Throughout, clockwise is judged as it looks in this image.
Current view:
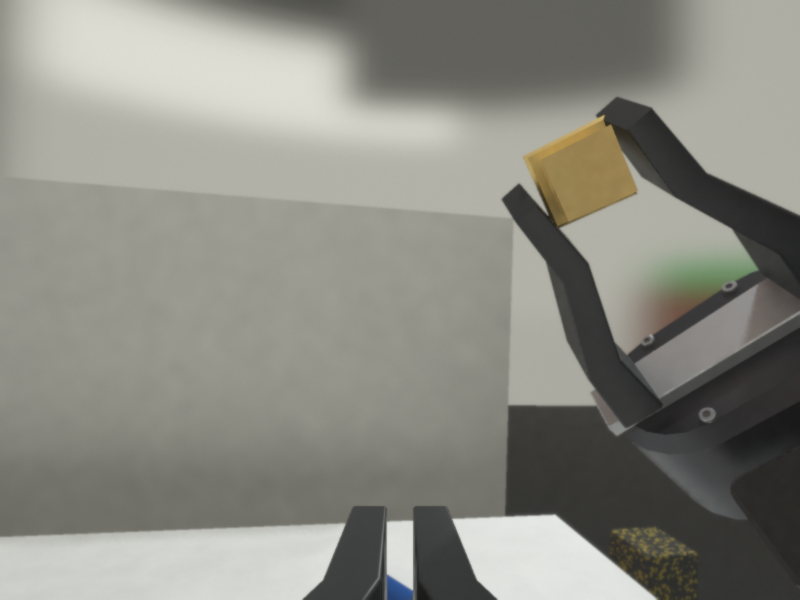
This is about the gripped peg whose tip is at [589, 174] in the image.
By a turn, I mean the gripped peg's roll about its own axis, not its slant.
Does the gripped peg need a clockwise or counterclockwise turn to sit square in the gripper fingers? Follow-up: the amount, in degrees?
Counterclockwise, 16 degrees
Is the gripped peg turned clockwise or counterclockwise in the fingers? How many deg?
Clockwise, 16 degrees
